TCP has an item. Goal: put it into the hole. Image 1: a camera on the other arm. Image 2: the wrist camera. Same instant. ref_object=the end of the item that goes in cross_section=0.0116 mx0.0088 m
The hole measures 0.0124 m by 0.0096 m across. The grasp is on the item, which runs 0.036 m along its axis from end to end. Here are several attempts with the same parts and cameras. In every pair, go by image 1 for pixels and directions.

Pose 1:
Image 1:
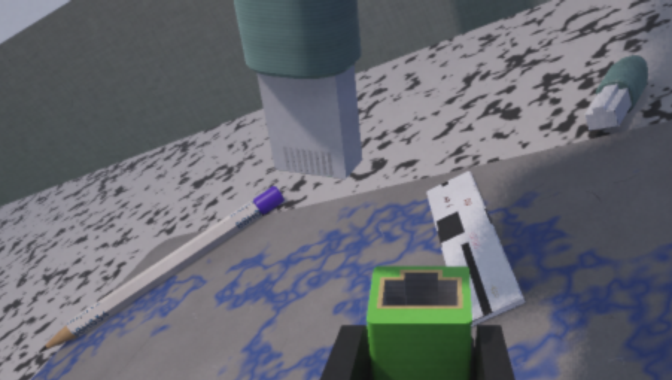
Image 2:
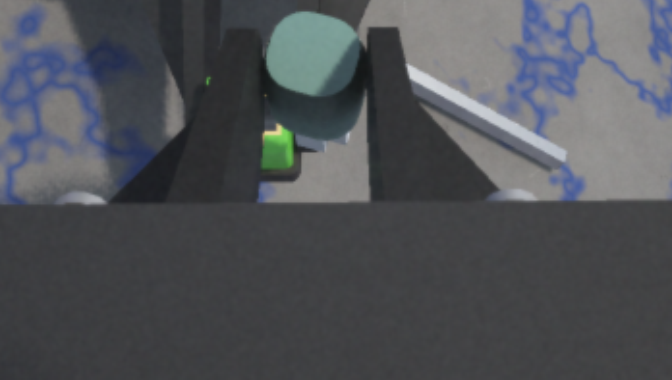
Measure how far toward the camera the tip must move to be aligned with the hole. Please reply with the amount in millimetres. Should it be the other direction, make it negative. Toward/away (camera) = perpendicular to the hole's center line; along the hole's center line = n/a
8.1
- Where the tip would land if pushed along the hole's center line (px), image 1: [333, 271]

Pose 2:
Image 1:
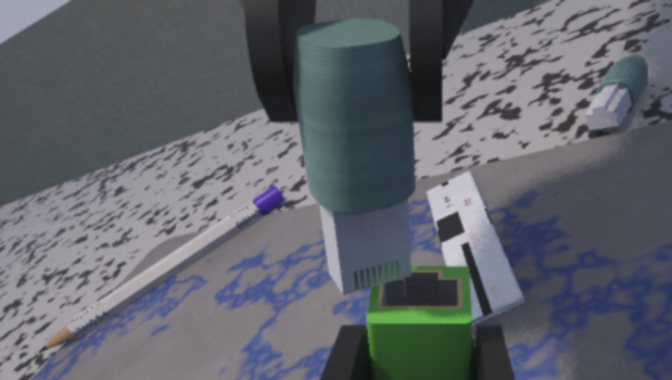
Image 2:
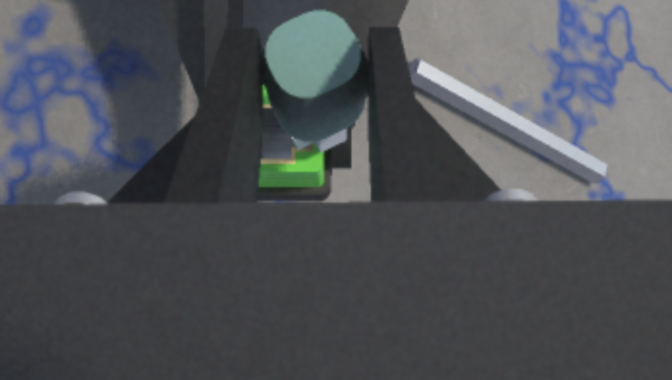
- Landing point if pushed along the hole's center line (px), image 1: [372, 294]

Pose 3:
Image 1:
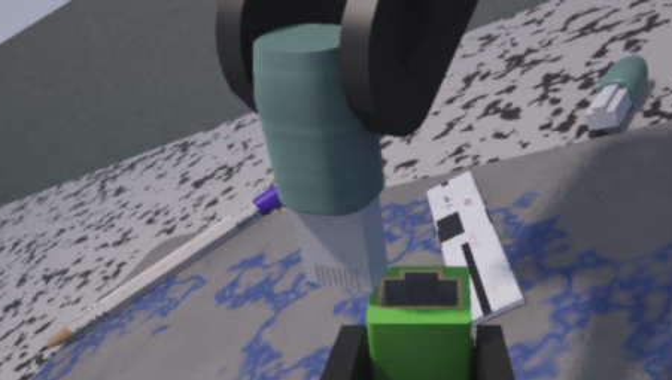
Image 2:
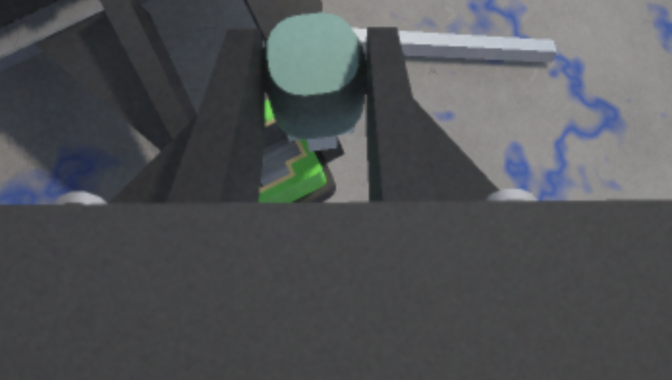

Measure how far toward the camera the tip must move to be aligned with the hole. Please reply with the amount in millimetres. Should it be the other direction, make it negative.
1.6
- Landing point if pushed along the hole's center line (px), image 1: [350, 291]

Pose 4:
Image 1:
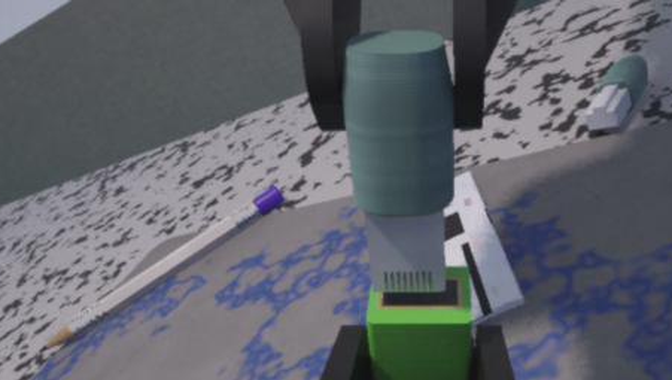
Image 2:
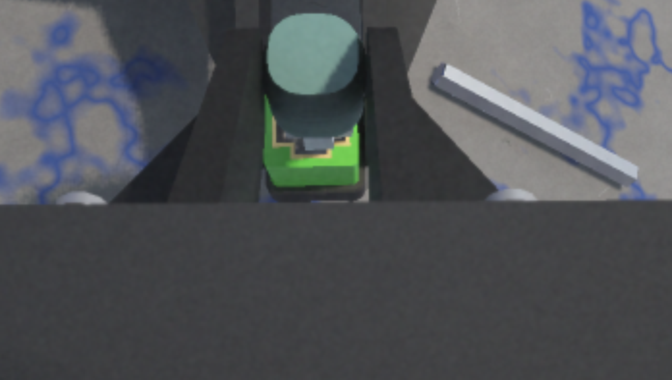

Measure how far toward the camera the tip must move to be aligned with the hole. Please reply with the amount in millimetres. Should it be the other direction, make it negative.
0.3
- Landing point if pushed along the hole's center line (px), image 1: [410, 292]

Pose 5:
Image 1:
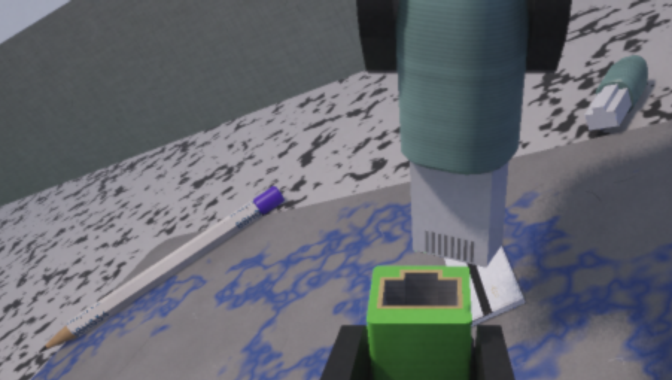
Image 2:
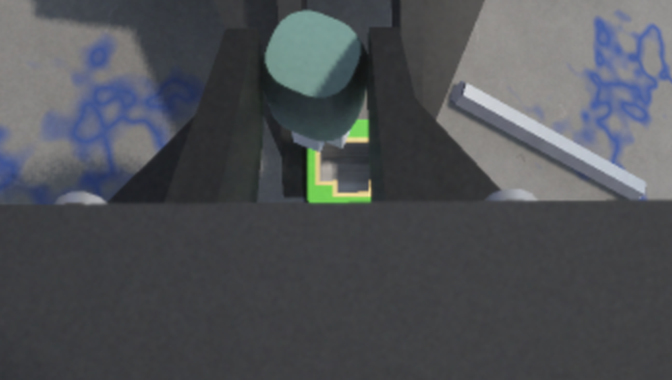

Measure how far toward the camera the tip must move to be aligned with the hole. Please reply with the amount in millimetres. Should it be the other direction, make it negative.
-5.1
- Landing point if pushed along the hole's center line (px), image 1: [456, 311]

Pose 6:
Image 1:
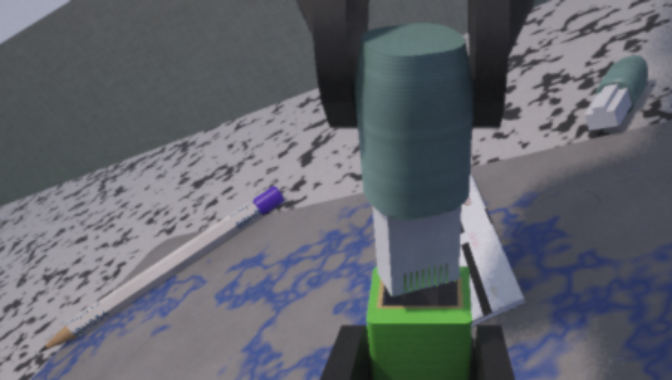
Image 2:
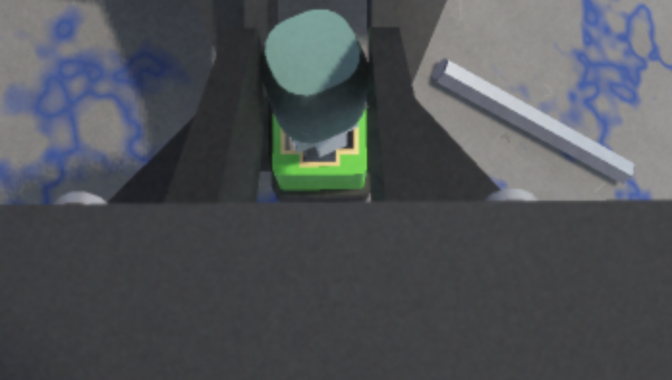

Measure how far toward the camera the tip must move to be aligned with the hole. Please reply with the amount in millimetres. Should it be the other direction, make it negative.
-0.3
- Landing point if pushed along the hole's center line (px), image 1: [418, 293]
